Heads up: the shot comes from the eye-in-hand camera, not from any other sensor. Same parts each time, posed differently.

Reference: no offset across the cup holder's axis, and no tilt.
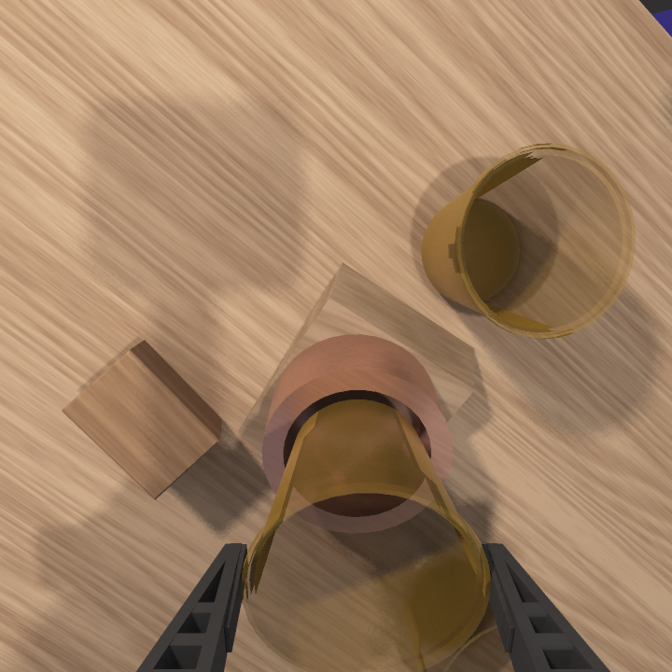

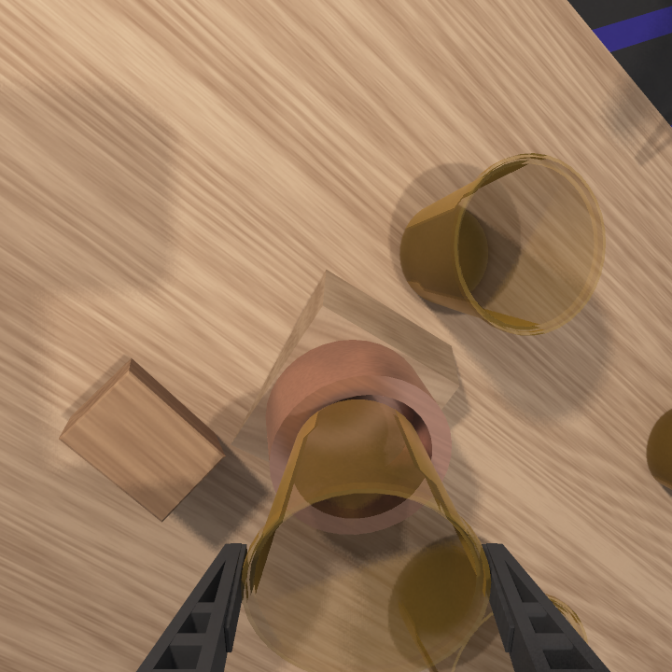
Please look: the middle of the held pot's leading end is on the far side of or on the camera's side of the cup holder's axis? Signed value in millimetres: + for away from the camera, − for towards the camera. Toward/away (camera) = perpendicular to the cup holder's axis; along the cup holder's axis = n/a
-4
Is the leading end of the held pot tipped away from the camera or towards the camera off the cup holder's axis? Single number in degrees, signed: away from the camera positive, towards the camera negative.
3
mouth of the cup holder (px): [362, 459]
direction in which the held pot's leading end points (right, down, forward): [0.00, -0.36, 0.93]
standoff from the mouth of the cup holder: 3 mm

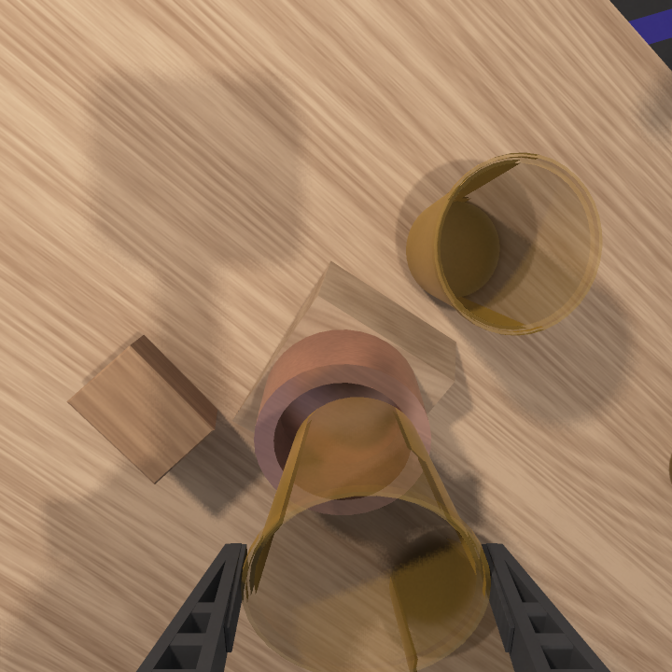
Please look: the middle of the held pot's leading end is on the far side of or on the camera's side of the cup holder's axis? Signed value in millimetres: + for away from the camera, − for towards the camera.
-4
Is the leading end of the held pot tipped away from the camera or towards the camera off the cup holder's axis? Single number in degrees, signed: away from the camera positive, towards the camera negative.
0
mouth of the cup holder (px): [342, 444]
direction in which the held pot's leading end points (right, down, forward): [0.00, -0.38, 0.92]
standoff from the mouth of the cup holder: 12 mm

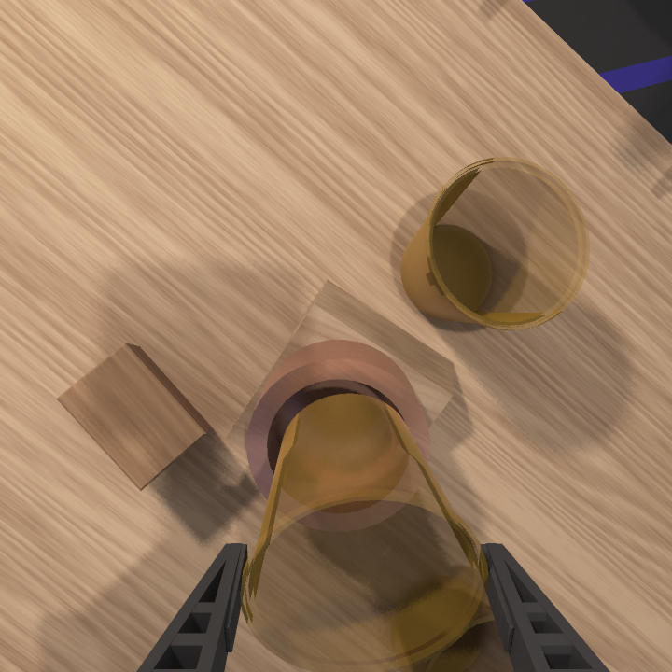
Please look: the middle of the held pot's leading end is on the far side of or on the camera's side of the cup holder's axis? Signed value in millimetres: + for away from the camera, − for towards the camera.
-2
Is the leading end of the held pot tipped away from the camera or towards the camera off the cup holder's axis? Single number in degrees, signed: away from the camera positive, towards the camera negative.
-13
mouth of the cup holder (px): [338, 448]
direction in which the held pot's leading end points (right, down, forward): [-0.06, -0.41, 0.91]
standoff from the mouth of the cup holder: 7 mm

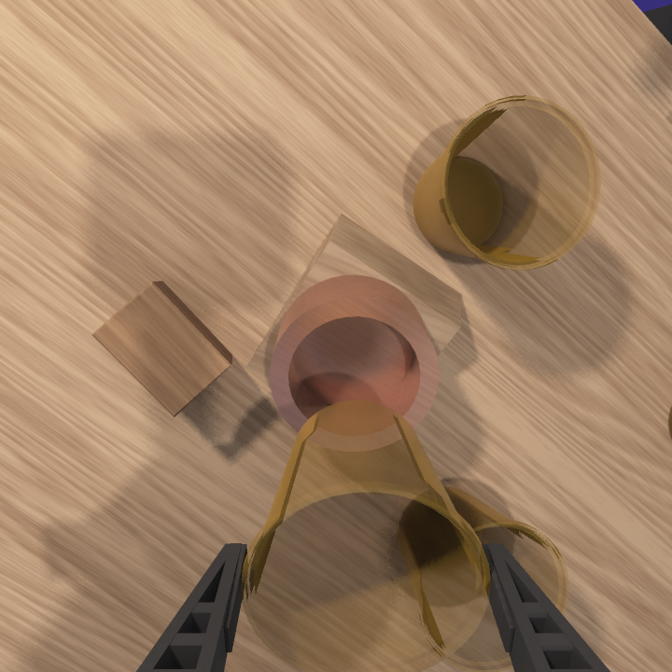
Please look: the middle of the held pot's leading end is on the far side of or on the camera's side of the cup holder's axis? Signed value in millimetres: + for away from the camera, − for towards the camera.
13
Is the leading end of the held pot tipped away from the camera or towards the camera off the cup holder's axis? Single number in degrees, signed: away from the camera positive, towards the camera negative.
0
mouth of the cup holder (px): [354, 378]
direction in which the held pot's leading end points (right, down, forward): [0.00, -0.35, 0.94]
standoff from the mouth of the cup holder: 26 mm
